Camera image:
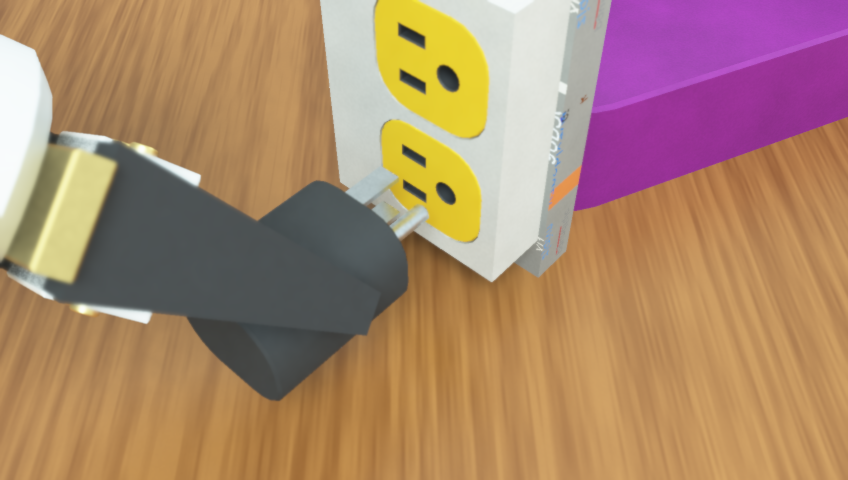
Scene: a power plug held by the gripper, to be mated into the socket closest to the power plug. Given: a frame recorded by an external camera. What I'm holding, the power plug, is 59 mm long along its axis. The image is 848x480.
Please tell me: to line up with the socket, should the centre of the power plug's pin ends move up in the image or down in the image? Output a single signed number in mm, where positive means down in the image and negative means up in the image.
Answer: 0
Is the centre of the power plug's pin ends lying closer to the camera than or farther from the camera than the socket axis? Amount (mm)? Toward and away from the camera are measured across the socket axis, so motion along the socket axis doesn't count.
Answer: 0 mm
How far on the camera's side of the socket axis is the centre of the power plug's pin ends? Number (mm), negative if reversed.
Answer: 0
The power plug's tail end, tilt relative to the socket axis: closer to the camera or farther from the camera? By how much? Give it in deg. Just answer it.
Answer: 0°
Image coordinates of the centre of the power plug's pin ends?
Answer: (406, 199)
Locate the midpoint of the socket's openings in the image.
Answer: (428, 182)
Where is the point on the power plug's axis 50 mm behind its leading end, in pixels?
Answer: (256, 317)
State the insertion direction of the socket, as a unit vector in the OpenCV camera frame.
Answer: [0.67, -0.55, 0.50]
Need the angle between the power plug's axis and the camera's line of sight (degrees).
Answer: 59°
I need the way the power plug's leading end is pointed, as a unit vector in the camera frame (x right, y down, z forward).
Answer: [0.67, -0.56, 0.50]
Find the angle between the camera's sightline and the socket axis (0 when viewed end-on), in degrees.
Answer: 58°
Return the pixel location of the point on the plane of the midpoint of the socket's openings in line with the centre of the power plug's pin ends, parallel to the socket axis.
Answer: (428, 182)
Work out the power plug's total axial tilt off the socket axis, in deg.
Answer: 0°
